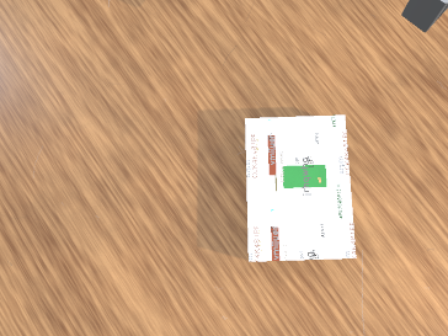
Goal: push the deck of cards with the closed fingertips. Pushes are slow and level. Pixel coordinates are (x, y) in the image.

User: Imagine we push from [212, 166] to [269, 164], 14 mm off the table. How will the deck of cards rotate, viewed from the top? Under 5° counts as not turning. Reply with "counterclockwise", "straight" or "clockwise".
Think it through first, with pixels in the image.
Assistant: In the image, it goes mostly right.
The center of mass is at [297, 188].
The push's line passes above the center of mass.
Pushing right, above the center of mass, turns it clockwise.
Answer: clockwise
